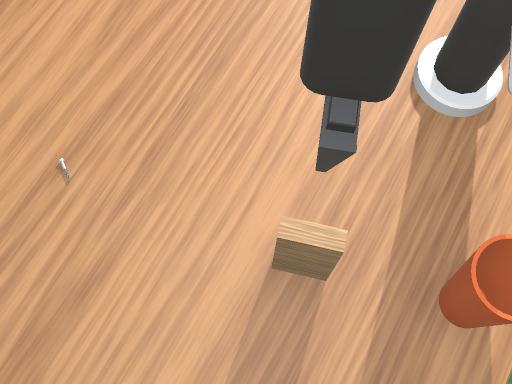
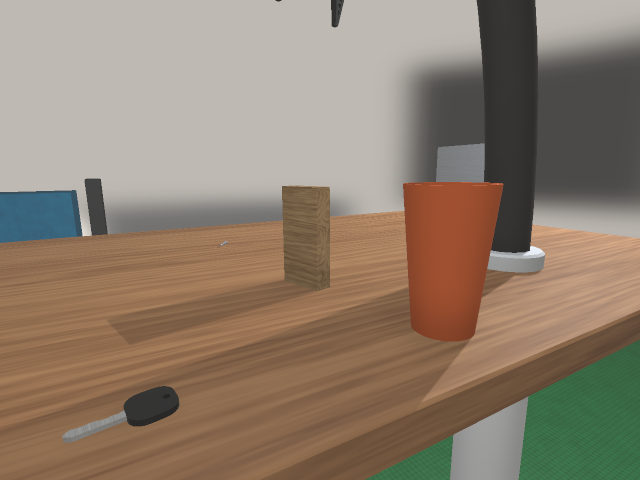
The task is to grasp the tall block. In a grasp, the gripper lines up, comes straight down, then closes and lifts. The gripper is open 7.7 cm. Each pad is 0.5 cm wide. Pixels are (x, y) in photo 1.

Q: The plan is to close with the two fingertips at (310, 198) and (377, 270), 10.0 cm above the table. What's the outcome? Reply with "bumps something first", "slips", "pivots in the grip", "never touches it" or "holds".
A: slips
